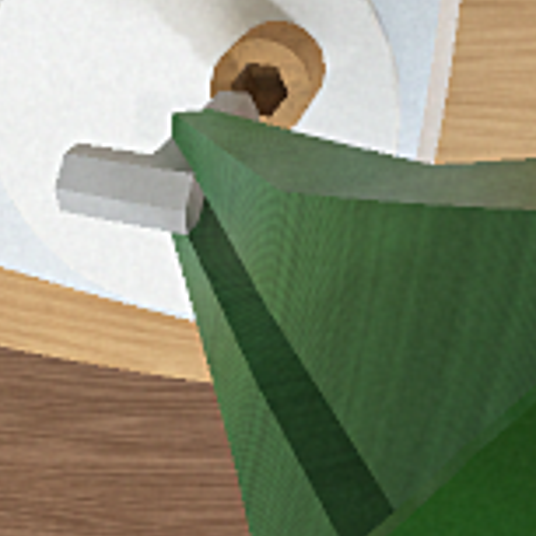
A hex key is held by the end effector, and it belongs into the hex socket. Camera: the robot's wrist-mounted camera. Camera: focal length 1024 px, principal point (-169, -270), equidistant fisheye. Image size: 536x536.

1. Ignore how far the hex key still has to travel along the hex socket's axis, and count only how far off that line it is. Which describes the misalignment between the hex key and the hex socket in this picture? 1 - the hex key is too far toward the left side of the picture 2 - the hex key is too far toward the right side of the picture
1
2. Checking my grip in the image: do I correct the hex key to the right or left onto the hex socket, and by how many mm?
Right, 2.1 mm
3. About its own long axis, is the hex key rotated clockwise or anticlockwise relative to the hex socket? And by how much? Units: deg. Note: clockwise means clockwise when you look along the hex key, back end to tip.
Anticlockwise, 3°
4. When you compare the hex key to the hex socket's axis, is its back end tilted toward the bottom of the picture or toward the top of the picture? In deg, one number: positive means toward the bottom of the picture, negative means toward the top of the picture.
-3
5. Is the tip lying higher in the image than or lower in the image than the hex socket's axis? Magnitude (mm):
Lower, 2.4 mm
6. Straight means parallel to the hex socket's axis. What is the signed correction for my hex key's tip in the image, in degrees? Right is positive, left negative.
2°
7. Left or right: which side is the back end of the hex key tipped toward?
Right
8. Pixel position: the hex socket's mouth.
(259, 89)
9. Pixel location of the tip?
(233, 116)
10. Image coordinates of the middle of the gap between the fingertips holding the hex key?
(184, 158)
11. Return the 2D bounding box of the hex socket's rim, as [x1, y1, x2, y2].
[231, 62, 287, 116]
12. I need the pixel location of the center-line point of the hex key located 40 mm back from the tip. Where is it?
(148, 204)
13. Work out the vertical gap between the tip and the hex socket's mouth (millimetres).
7.0 mm
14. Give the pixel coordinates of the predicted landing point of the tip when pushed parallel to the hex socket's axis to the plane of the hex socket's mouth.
(245, 102)
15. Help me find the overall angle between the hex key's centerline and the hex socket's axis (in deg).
3°
